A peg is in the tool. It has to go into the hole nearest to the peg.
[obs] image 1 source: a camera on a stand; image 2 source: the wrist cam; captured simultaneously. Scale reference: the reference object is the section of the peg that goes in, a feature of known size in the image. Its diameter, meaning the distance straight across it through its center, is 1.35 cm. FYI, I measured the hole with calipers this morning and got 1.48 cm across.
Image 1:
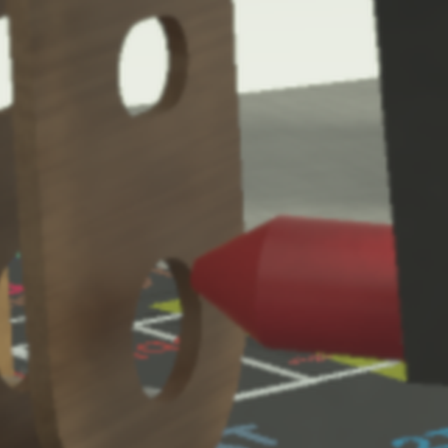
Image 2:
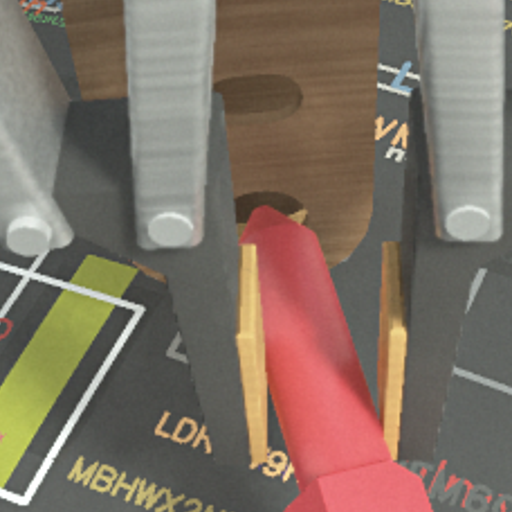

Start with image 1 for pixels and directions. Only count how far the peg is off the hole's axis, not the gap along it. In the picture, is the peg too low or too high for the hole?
It's too high in the picture.
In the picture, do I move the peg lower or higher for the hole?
Move it lower in the picture.
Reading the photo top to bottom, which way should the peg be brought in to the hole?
Toward the bottom
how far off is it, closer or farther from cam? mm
closer, 1 mm
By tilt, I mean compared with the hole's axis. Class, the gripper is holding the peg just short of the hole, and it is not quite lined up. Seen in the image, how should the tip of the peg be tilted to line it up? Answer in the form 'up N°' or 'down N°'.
down 1.8°
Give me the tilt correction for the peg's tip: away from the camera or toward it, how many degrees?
Away from the camera, 11.0°
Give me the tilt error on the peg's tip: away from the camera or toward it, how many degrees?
Toward the camera, 11.0°
